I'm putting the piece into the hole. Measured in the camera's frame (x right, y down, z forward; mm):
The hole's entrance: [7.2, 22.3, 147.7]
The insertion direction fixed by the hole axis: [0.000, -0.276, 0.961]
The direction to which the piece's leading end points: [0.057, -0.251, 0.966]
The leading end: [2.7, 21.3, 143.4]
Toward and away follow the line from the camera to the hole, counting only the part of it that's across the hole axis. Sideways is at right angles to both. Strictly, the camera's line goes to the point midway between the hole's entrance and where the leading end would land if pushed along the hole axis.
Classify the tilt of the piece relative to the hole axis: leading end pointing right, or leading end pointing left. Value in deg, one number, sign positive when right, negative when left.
3
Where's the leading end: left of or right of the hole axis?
left
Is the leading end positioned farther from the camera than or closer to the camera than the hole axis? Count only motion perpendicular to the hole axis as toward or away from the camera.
closer
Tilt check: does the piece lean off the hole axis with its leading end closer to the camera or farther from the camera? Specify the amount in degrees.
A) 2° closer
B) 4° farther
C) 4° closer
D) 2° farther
D
